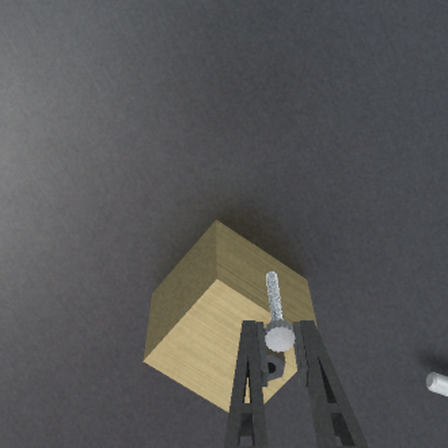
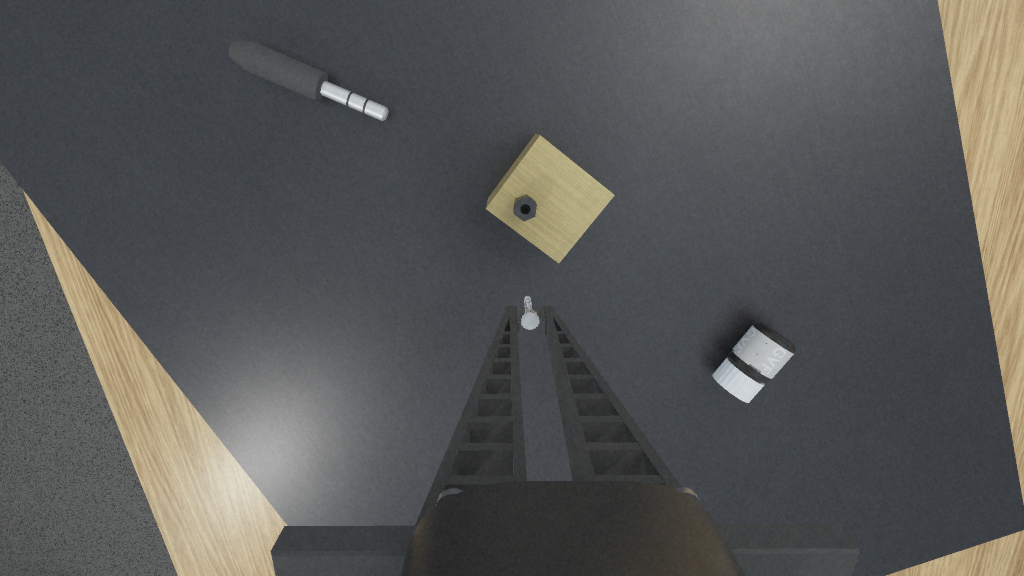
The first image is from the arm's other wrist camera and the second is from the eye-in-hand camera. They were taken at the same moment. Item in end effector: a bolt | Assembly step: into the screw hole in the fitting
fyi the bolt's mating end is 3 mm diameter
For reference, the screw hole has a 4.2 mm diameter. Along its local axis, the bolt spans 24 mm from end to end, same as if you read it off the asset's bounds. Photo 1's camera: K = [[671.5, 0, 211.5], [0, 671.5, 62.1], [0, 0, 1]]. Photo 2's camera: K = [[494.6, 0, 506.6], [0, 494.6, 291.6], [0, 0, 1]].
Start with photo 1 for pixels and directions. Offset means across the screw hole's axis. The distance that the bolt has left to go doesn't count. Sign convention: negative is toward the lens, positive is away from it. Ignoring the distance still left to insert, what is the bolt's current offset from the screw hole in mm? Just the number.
-37
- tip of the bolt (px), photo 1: (271, 275)
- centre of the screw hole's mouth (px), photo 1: (269, 368)
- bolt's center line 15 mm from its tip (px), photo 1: (276, 313)
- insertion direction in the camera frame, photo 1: [0.00, -0.31, 0.95]
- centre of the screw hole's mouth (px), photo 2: (525, 209)
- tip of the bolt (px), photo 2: (527, 299)
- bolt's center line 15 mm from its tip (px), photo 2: (528, 312)
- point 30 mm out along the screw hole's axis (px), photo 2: (528, 223)
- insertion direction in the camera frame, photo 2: [0.00, -0.32, 0.95]
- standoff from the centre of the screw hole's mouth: 7 mm
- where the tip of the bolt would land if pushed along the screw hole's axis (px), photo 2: (526, 294)
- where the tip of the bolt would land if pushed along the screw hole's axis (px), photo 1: (269, 261)
